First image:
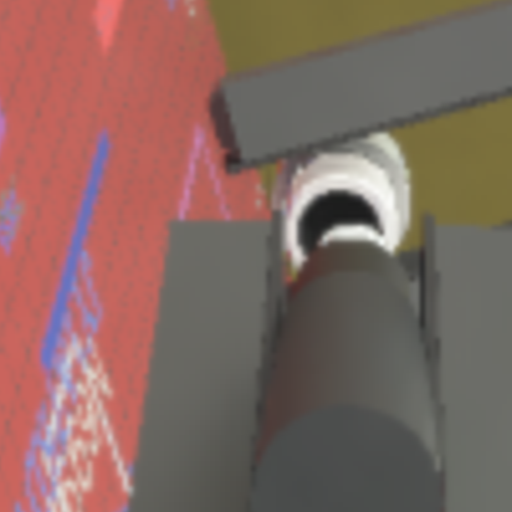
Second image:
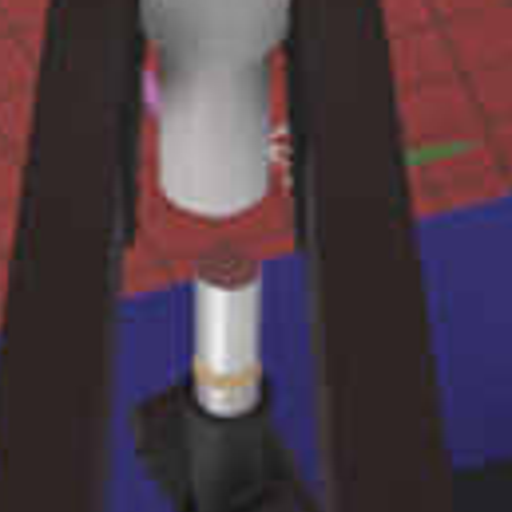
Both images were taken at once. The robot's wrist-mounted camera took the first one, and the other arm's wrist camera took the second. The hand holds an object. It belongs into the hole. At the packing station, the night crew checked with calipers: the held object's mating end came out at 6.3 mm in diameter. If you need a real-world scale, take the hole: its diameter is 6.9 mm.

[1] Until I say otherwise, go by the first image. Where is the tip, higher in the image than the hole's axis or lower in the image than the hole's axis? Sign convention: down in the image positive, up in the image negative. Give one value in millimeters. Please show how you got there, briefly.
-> Tip at (351, 262), hole at (339, 232)
Gap along the axis ≈ 10.0 mm
Pushed straight in, it lands at (352, 244)
Its miss has a component of 11.8 px down in the image
Scale that way ≈ 11.67 px/mm
Offset = 11.8 / 11.67 = 1.0 mm
=> 1.0
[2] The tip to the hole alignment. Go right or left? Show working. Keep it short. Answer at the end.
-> Tip at (351, 262), hole at (339, 232)
Gap along the axis ≈ 10.0 mm
Pushed straight in, it lands at (352, 244)
Its miss has a component of 12.9 px right
Scale that way ≈ 11.78 px/mm
Offset = 12.9 / 11.78 = 1.1 mm
=> left
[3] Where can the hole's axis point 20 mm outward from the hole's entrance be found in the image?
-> (337, 269)
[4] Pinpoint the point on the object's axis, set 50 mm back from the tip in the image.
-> (349, 387)
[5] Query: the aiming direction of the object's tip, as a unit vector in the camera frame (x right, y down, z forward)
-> [0.08, -0.06, 1.00]
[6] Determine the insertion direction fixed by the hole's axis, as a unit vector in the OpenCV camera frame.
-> [0.08, -0.06, 1.00]
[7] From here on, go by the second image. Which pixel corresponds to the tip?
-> (227, 268)
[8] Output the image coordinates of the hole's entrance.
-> (214, 180)
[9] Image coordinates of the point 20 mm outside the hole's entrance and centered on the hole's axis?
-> (214, 338)
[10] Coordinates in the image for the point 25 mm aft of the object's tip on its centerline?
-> (226, 453)
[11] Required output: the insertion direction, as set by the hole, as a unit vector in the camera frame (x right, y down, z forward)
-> [-0.04, -0.86, -0.50]
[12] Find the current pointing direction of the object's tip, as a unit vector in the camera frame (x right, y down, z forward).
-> [-0.04, -0.86, -0.50]
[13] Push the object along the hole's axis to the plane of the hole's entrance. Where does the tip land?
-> (228, 186)
